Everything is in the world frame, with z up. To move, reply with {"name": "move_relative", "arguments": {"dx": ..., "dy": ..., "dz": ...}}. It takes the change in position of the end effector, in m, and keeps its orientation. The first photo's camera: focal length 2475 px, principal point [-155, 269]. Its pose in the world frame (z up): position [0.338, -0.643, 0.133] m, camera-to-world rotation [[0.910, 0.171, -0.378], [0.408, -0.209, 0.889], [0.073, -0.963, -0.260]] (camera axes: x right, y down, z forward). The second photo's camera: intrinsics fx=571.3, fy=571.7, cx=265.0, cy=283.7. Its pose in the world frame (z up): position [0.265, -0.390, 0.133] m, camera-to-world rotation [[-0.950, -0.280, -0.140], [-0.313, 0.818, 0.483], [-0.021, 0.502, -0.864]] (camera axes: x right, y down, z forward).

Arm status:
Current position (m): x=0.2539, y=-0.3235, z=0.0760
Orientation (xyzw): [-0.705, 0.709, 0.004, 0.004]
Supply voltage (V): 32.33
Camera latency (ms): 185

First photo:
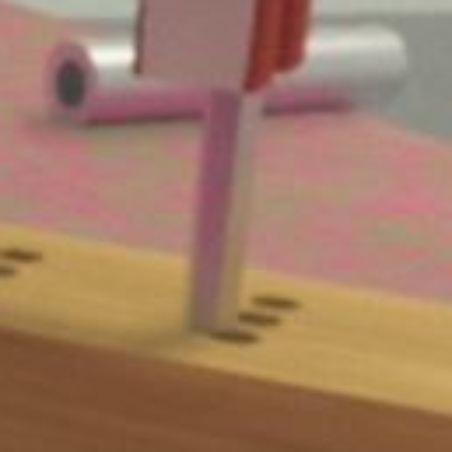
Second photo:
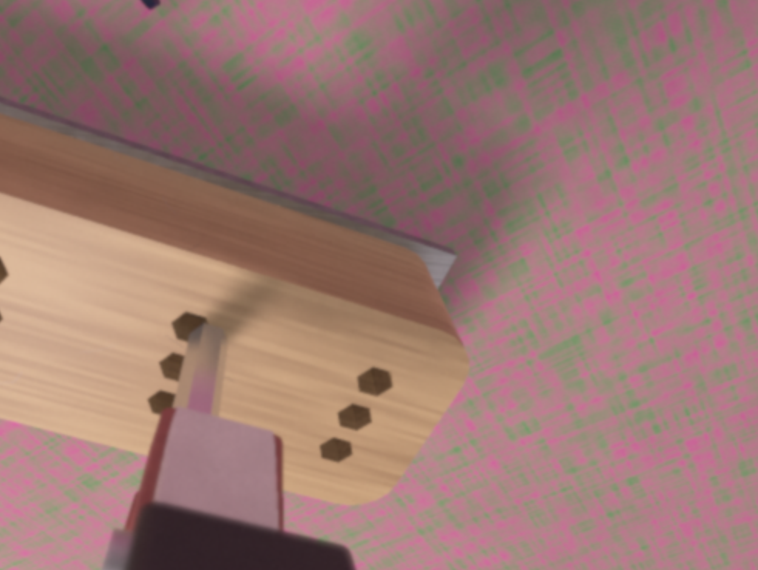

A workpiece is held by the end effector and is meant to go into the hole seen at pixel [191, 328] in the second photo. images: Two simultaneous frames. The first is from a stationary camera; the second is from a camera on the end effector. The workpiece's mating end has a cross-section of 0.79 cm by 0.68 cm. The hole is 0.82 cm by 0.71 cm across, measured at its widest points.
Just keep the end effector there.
{"name": "move_relative", "arguments": {"dx": 0.0000, "dy": 0.0000, "dz": 0.0000}}
